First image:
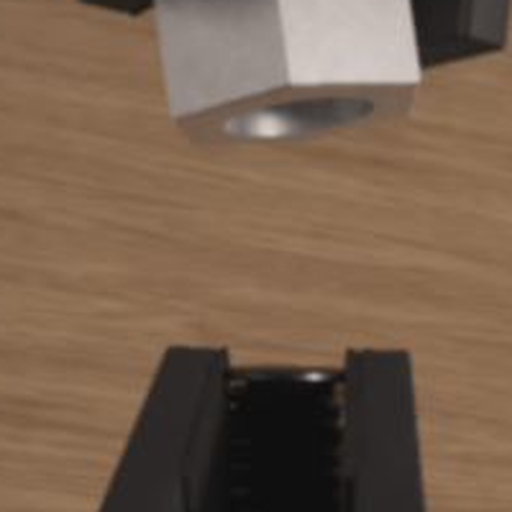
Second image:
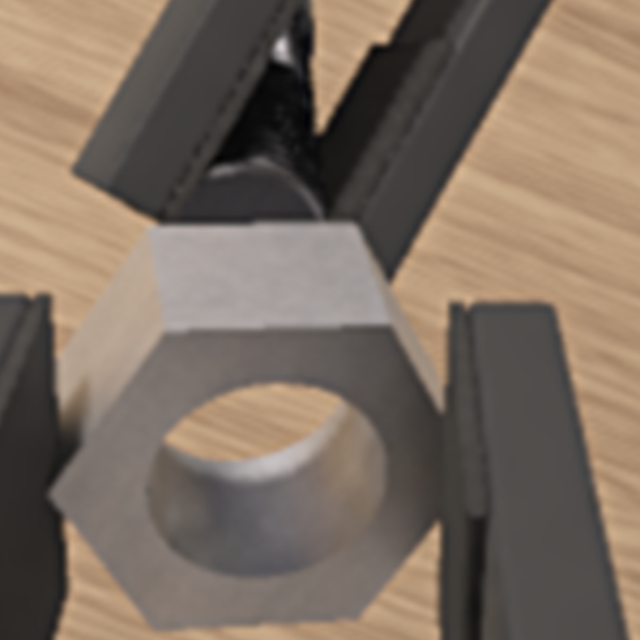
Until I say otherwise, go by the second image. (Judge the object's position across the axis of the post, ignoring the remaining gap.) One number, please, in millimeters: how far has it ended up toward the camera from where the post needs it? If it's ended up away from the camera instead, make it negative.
+2.5 mm
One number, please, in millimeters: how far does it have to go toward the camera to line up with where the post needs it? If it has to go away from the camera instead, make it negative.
-2.5 mm
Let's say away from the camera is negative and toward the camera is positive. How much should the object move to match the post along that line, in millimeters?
-2.5 mm
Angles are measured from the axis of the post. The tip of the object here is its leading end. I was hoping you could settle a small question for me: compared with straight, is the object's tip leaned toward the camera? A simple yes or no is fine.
Yes
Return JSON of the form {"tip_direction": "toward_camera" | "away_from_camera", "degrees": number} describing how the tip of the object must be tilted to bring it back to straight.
{"tip_direction": "away_from_camera", "degrees": 5}
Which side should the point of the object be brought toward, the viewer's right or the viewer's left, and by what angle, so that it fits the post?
The viewer's right, 7°
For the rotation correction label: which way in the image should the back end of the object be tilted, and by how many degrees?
Left, 7°
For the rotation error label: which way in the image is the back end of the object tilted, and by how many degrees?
Right, 7°
